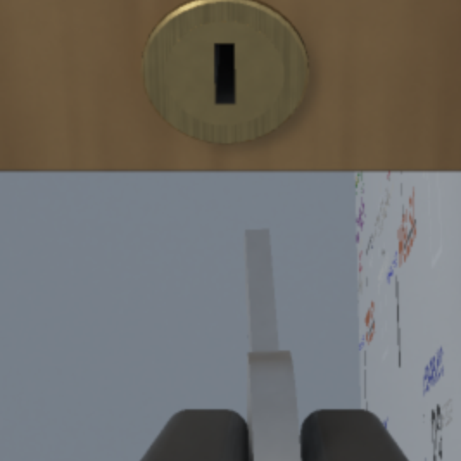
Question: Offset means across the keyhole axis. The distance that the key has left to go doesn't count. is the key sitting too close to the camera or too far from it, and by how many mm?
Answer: too close to the camera, 1.1 mm
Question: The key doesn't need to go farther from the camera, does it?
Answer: Yes, it does.
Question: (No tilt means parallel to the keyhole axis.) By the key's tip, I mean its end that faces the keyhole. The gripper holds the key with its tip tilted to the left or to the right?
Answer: The tip is tilted to the left.
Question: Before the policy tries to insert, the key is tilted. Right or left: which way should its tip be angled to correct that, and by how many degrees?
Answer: Right, 3 degrees
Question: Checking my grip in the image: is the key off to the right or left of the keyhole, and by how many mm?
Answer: Right, 4.1 mm
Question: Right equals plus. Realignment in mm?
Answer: -4.1 mm
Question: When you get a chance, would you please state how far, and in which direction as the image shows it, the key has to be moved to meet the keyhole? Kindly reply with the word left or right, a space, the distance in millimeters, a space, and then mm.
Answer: left 4.1 mm
